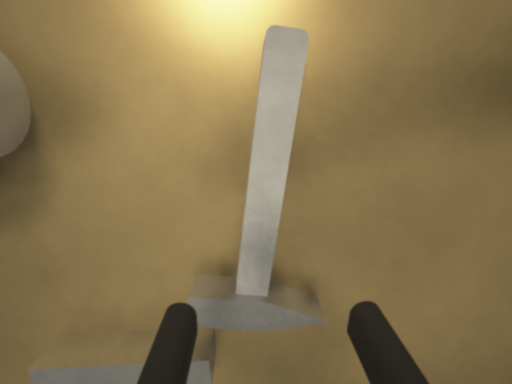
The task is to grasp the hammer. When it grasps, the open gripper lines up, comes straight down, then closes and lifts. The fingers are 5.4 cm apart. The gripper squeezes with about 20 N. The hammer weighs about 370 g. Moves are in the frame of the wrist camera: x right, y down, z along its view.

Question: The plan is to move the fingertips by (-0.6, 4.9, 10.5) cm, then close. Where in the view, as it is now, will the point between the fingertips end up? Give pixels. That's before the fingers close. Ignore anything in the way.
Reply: (255, 315)

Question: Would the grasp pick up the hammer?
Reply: No.
